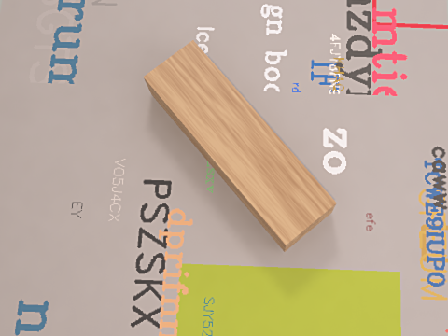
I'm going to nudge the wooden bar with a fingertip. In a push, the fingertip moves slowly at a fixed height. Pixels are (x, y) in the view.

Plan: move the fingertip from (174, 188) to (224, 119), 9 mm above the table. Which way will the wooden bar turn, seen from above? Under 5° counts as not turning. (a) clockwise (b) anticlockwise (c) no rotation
a

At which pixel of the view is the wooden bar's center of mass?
(238, 145)

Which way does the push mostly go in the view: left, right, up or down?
up
